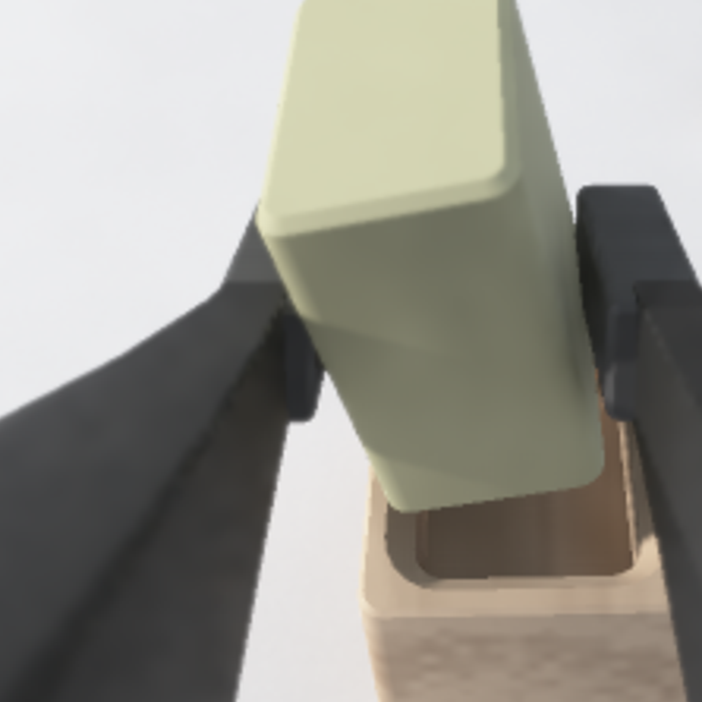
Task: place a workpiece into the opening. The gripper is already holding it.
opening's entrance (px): [523, 411]
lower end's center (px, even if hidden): [493, 363]
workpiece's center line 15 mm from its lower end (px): [445, 229]
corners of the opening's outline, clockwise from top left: [425, 292], [614, 287], [644, 559], [410, 564]
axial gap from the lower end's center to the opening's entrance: 3.9 mm
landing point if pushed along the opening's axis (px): [495, 395]
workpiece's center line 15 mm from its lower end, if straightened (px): [483, 224]
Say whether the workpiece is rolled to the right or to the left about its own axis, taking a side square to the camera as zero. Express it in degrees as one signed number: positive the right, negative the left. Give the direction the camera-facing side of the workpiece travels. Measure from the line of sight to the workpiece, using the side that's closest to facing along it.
-14
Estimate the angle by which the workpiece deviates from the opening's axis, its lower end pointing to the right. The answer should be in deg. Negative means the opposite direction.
10
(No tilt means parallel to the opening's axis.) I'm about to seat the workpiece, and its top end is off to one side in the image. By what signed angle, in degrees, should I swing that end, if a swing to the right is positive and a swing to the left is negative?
10°
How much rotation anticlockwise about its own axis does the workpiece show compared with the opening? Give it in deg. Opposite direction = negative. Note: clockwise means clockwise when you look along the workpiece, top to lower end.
1
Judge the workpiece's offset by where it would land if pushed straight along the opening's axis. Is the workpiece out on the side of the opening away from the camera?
Yes
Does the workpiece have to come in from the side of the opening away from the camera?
Yes
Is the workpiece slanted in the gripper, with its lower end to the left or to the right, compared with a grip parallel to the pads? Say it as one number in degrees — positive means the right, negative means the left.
14
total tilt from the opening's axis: 10°
